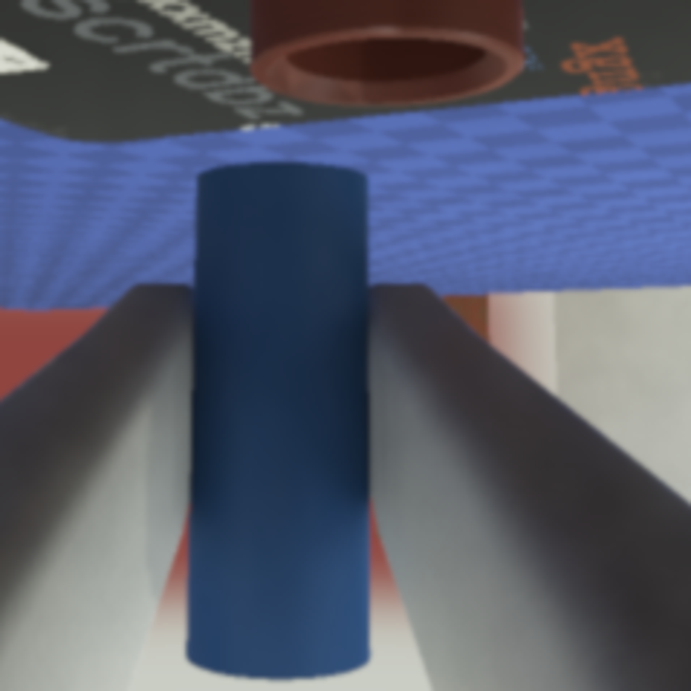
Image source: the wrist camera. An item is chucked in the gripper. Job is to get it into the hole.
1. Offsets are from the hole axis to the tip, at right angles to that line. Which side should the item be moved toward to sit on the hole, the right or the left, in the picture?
right
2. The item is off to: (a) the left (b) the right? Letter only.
a
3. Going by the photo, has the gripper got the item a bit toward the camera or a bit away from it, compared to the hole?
A bit away from the camera, 13 mm.
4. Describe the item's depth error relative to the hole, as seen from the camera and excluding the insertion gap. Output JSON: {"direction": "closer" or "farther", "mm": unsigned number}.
{"direction": "farther", "mm": 13}
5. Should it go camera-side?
Yes.
